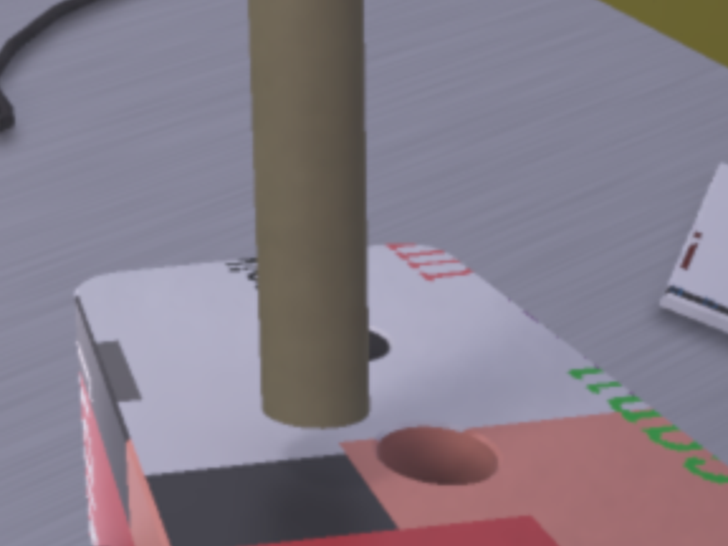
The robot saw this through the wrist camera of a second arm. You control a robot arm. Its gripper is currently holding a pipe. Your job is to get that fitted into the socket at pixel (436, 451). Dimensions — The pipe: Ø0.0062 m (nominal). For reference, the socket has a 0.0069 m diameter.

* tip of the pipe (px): [314, 408]
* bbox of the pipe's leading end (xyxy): [261, 389, 369, 428]
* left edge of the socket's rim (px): [376, 445]
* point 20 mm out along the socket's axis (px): [450, 133]
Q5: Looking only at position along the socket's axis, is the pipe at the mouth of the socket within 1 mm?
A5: no
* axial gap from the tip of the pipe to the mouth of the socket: 3.8 mm
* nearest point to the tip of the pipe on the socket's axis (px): [438, 396]
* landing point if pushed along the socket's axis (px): [314, 463]
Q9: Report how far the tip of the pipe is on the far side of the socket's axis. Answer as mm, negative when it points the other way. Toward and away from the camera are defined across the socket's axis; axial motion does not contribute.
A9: -2.8
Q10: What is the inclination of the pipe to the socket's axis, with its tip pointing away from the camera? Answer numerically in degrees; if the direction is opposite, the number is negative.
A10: -7
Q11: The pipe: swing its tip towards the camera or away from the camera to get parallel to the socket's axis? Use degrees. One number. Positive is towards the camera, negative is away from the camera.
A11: -7
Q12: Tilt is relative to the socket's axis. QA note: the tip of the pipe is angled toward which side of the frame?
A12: Right
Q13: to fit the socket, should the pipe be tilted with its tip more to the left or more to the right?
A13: left
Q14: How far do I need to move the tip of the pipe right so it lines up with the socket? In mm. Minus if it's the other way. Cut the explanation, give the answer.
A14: 6.9
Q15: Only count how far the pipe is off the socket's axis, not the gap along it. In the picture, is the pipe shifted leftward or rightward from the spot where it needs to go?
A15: It's shifted leftward.
